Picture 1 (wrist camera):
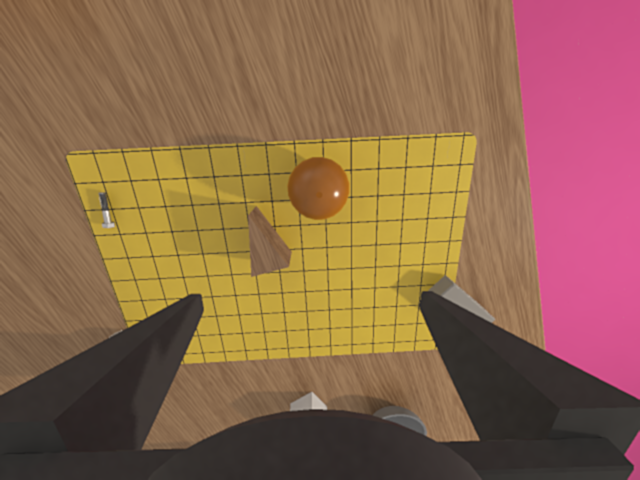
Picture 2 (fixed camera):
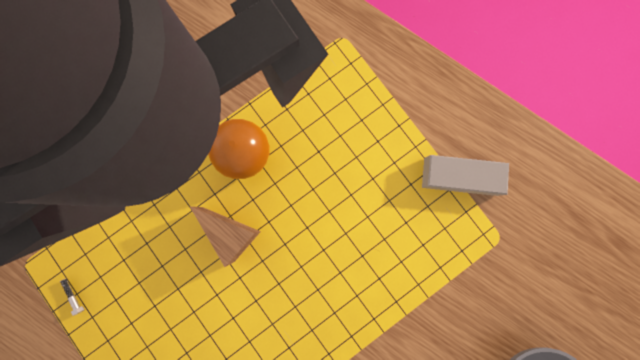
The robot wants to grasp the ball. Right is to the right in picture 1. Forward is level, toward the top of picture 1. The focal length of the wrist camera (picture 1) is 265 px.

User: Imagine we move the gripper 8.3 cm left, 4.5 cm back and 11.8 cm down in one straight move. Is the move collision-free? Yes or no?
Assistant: Yes

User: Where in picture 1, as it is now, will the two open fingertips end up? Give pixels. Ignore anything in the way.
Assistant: (168, 272) and (275, 271)

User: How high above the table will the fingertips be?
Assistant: 4.5 cm

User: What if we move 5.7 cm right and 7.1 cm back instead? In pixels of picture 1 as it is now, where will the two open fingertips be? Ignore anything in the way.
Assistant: (328, 411) and (504, 407)

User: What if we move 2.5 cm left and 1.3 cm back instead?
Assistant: (152, 327) and (363, 324)

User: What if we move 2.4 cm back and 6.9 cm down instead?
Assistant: (245, 276) and (379, 274)

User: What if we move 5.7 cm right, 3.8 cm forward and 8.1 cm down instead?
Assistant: (323, 185) and (464, 185)

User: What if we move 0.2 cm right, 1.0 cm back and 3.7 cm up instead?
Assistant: (171, 390) and (465, 384)

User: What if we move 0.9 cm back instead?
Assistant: (205, 317) and (417, 314)

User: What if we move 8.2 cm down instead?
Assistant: (245, 238) and (378, 237)

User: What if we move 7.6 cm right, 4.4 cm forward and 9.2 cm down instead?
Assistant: (349, 175) and (482, 176)
